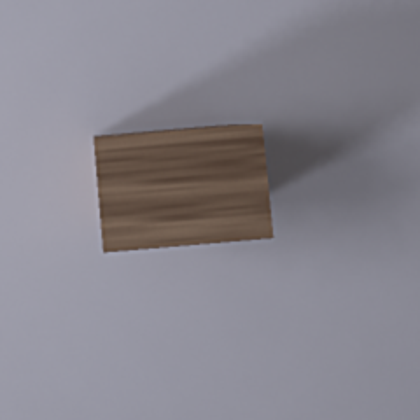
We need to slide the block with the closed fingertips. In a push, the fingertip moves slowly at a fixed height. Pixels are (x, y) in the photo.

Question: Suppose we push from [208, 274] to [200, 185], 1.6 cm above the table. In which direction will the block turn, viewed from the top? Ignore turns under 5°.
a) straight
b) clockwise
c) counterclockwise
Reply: c
